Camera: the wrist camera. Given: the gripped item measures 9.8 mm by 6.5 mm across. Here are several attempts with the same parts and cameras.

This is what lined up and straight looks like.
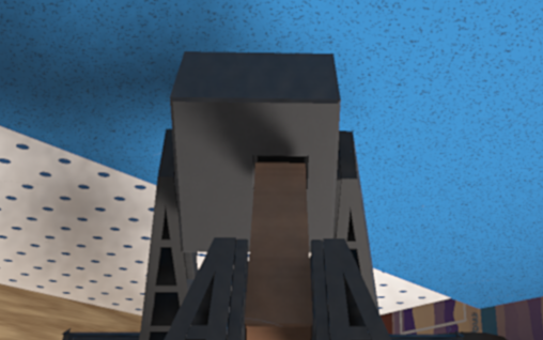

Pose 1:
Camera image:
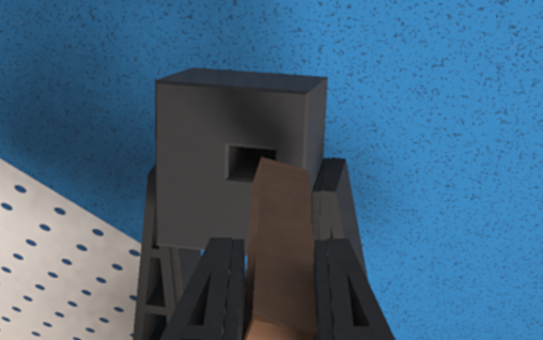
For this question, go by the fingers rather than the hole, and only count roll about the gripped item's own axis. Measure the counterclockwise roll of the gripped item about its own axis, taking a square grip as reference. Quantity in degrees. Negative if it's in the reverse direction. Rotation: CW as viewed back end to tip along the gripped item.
-16.8

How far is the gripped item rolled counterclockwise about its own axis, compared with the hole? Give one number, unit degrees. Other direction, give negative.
-16.8

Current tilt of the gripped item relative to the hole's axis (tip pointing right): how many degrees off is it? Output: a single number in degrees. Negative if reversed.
-11.5
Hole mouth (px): x=251, y=164
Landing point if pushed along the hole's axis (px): x=285, y=170

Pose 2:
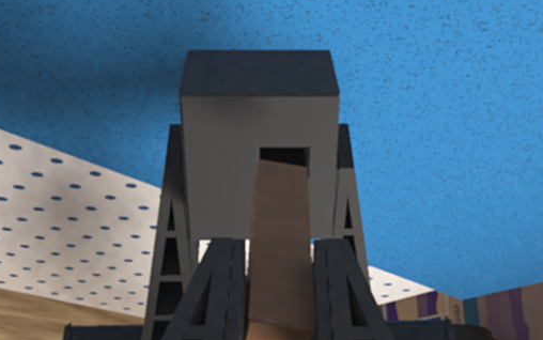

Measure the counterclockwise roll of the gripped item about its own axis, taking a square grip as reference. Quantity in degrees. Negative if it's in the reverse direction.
-10.2

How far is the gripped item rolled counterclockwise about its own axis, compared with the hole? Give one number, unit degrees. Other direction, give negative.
-10.2

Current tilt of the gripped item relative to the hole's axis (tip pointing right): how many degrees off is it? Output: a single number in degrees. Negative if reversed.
2.0
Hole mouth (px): x=283, y=162
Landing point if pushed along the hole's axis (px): x=278, y=152

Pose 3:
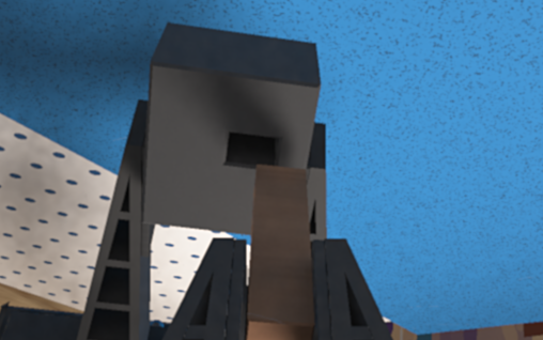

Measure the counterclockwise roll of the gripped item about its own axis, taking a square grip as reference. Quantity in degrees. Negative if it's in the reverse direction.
-5.8

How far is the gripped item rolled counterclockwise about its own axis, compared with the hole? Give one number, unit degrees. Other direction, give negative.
1.7

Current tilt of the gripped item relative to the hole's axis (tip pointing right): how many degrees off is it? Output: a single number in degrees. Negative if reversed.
-0.1
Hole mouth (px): x=251, y=151
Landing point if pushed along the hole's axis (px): x=279, y=172

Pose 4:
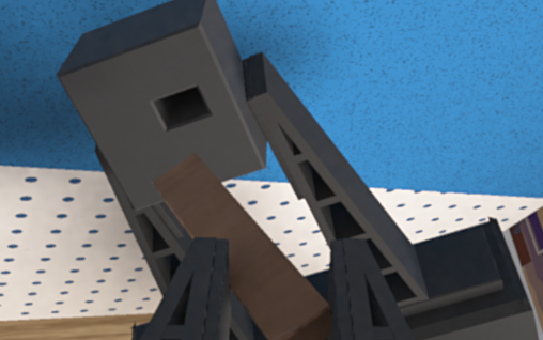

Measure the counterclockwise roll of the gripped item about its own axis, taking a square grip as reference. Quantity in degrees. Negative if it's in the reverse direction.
21.1

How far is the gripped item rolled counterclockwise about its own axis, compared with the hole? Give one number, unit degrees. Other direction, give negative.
1.0

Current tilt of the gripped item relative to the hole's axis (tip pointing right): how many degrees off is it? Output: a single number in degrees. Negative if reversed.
-30.1
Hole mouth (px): x=181, y=108
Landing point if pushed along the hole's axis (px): x=190, y=127

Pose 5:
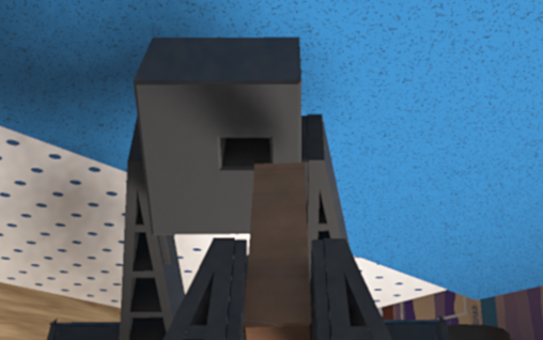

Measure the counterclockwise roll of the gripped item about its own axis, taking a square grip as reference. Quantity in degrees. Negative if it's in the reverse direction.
3.3

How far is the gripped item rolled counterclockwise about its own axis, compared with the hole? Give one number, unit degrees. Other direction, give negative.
2.3

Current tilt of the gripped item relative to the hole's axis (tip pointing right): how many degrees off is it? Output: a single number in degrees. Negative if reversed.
0.0
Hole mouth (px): x=245, y=153
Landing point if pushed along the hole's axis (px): x=280, y=162

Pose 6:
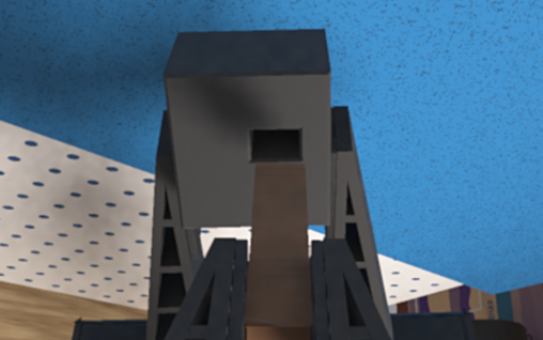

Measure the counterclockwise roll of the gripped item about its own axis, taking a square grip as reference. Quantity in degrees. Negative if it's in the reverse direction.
0.0

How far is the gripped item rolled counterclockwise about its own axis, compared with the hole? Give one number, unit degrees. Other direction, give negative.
-2.3

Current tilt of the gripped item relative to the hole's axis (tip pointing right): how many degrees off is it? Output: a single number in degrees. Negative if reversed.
0.0
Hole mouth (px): x=274, y=145
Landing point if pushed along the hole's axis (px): x=280, y=160
